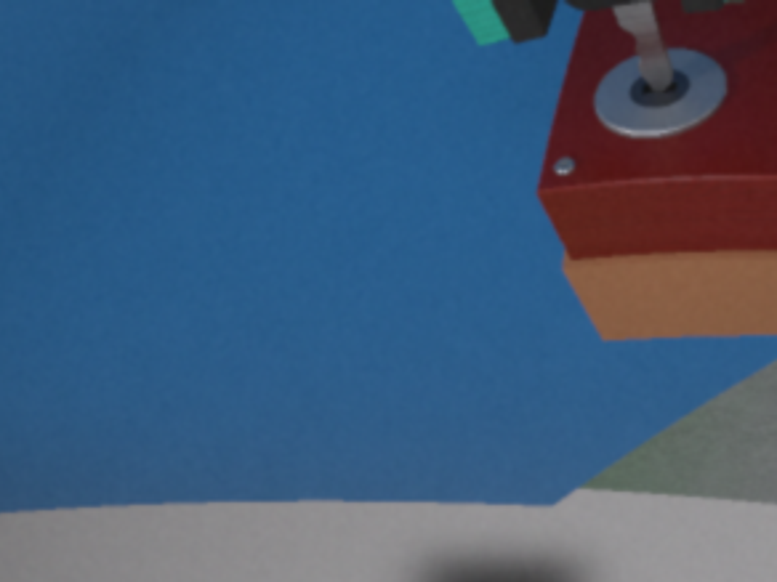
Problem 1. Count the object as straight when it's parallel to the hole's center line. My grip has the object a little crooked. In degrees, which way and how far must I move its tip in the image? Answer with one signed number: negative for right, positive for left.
5°
